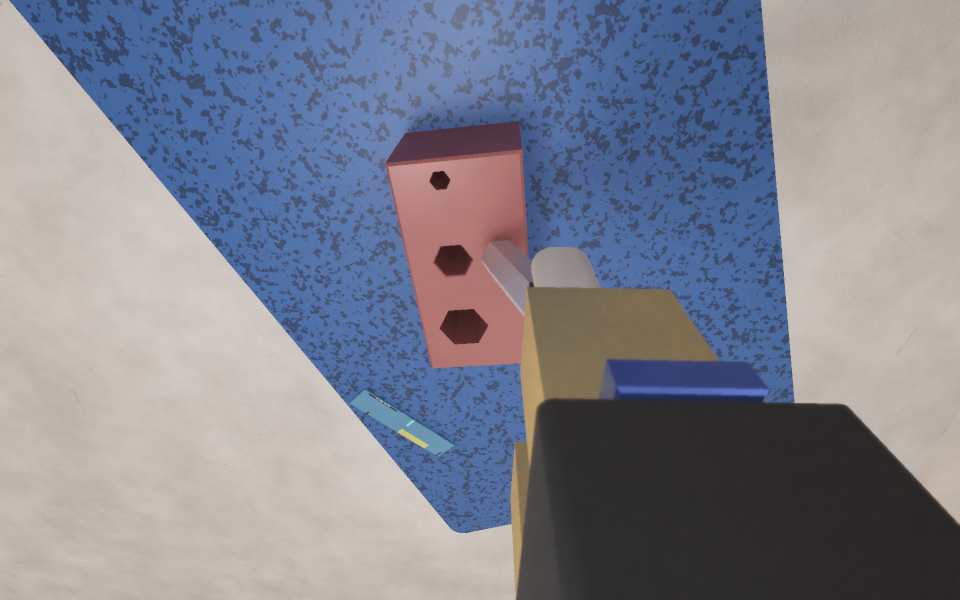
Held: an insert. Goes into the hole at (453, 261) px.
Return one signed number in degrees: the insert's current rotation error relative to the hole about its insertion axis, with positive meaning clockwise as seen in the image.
7
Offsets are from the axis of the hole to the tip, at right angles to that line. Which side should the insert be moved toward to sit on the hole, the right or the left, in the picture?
left
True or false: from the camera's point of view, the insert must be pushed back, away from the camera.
True
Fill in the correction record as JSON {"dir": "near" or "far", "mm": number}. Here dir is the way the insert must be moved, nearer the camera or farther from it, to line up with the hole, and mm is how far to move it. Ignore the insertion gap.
{"dir": "far", "mm": 7.0}
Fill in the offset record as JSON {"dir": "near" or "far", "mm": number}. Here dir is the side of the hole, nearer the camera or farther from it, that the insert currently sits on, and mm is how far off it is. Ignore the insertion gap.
{"dir": "near", "mm": 7.0}
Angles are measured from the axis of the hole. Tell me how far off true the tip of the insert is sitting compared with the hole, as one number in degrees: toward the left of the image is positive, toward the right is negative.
16°
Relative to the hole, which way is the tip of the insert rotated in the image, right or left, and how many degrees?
Left, 16 degrees
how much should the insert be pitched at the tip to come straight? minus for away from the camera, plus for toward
+11°
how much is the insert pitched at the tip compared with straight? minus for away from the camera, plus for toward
-11°
